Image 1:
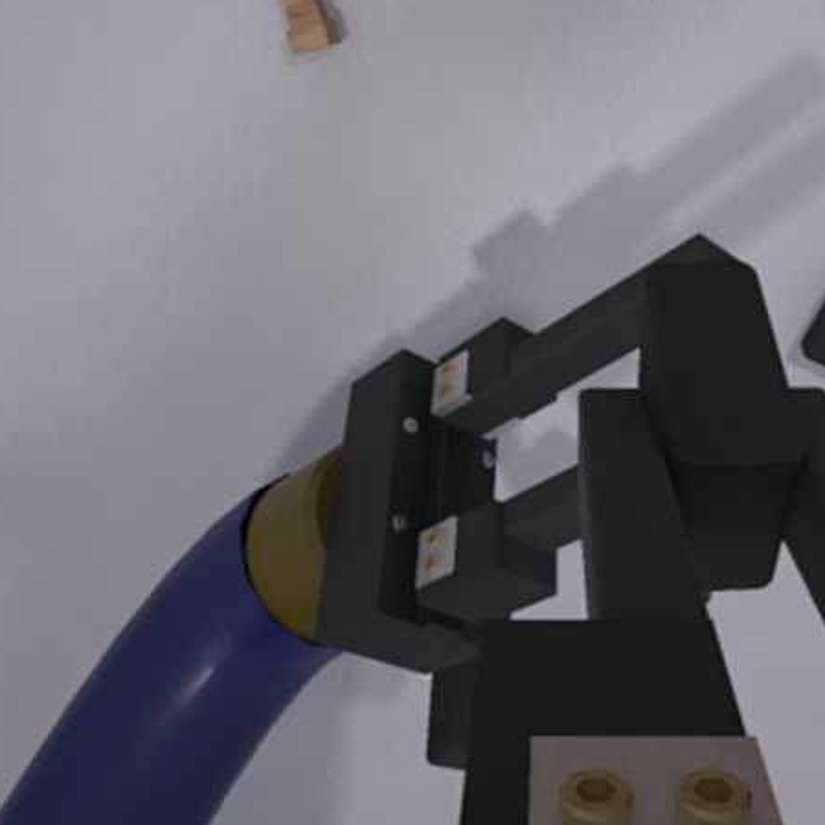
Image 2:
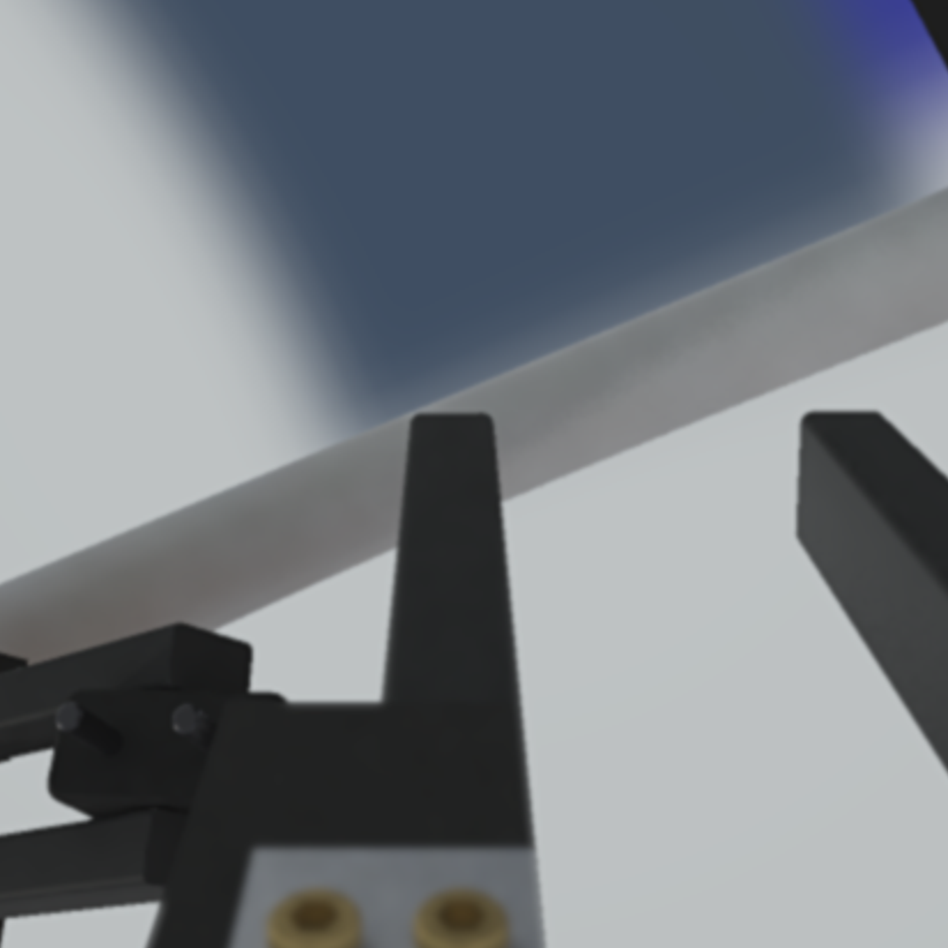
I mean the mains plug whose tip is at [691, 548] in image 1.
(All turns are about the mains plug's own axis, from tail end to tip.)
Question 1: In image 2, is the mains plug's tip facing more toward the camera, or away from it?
Toward
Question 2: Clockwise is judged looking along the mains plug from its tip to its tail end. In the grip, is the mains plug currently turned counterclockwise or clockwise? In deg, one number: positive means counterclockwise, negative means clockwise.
-2
